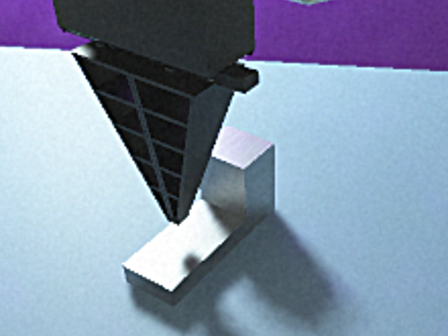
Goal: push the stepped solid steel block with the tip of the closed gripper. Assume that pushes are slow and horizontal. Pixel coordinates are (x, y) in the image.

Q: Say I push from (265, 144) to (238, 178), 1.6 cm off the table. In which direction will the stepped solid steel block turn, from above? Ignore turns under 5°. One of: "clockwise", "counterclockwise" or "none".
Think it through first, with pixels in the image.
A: In the image, it goes mostly down.
The center of mass is at (220, 204).
The push's line passes through the center of mass.
Pushing down, through the center of mass, slides it with almost no turn.
Answer: none
